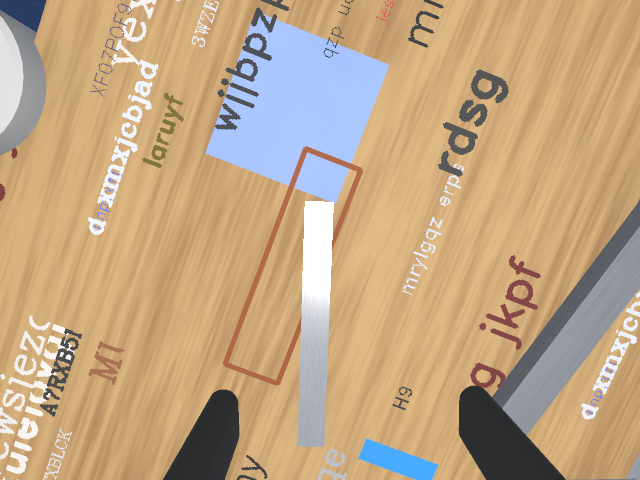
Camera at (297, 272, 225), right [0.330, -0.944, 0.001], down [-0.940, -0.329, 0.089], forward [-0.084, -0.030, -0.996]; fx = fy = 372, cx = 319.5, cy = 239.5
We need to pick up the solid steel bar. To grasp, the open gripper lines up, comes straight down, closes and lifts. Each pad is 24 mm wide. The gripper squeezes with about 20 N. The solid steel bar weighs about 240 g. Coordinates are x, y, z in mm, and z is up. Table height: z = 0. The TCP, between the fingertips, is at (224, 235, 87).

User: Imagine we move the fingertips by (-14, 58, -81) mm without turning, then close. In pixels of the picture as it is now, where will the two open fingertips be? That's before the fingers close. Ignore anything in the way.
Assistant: (170, 331) and (310, 329)

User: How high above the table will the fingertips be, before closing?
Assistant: 5 mm

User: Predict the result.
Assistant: A finger hits the solid steel bar on the way in.

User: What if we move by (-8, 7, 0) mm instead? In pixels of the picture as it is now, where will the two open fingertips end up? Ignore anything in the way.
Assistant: (217, 428) and (434, 425)

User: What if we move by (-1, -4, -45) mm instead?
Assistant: (266, 370) and (432, 368)

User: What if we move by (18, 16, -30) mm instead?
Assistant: (232, 334) and (415, 331)

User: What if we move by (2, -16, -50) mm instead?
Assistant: (289, 369) and (451, 367)

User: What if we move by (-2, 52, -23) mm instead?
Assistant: (139, 354) and (328, 351)

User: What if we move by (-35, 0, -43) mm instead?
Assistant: (236, 429) and (402, 427)

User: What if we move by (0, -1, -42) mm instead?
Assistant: (260, 370) and (429, 367)
